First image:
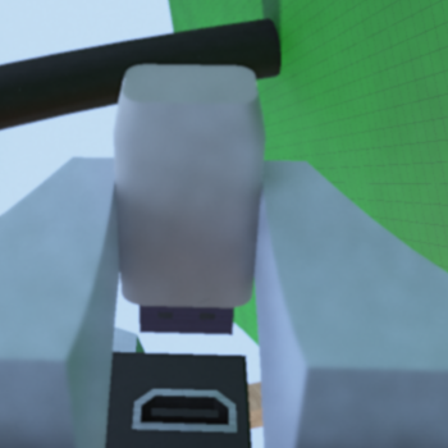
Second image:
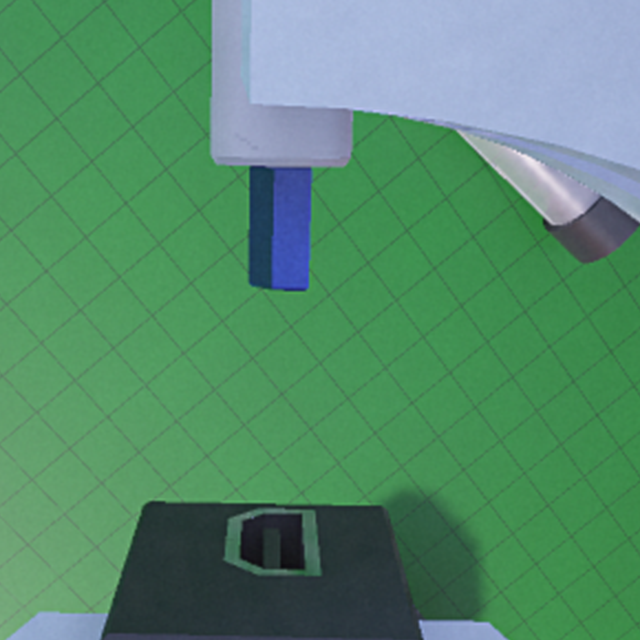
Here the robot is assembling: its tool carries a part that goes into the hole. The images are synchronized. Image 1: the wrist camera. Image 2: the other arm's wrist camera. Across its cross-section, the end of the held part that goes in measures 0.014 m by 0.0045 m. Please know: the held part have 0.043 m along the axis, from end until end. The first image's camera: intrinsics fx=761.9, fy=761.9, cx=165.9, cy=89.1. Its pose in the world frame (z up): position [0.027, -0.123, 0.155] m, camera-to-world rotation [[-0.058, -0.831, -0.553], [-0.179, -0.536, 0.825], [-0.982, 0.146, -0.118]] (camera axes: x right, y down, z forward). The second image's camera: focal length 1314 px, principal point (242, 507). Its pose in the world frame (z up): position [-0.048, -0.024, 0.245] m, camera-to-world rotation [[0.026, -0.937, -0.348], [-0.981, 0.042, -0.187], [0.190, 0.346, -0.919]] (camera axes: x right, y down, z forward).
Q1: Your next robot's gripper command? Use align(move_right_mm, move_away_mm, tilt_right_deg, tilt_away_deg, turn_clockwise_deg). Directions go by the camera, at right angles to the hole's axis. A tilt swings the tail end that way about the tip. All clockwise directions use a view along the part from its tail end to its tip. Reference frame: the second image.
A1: align(0.0, 0.0, 0, 0, 0)
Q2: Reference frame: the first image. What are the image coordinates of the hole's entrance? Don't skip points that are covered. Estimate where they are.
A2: (184, 409)
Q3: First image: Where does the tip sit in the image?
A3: (186, 323)
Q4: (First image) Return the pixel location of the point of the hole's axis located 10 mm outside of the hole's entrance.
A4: (185, 371)
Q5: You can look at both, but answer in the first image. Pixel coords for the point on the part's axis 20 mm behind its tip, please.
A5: (187, 225)
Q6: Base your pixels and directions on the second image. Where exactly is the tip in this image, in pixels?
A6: (277, 278)
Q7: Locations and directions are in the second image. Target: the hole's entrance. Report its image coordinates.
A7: (272, 540)
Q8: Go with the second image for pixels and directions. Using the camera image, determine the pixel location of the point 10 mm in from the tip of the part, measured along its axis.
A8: (280, 147)
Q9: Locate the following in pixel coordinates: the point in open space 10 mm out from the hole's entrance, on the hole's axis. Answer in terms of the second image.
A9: (274, 423)
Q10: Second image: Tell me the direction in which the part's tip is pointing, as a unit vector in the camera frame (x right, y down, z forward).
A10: [-0.01, 0.95, 0.30]
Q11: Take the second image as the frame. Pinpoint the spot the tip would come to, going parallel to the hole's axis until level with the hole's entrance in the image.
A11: (272, 540)
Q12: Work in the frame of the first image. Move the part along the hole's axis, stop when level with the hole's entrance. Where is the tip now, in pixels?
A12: (184, 409)
